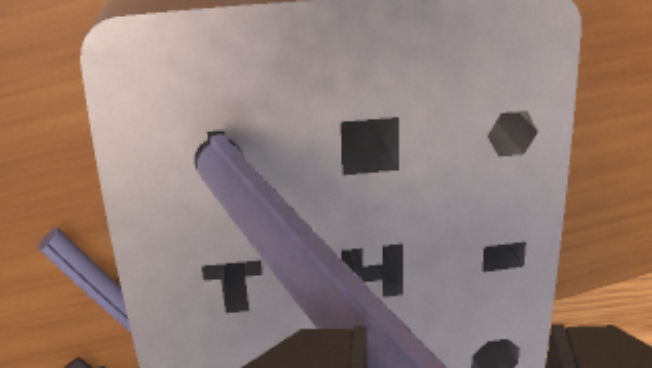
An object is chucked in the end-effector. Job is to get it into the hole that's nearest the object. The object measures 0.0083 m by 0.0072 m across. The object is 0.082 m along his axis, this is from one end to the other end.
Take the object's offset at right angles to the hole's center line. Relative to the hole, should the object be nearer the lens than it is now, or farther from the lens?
Farther
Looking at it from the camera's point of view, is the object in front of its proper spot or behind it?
front
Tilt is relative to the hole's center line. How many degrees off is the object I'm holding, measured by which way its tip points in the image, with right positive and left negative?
-17°
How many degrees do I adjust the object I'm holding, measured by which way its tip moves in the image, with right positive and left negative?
17°
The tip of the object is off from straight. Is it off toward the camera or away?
away
